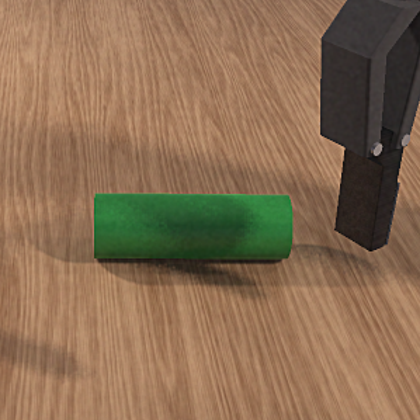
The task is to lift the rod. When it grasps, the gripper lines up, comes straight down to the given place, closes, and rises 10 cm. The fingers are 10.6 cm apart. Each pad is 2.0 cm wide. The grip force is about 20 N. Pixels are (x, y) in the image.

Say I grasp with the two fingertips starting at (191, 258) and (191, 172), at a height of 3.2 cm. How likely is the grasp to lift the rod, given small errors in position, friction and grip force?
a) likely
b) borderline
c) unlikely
b
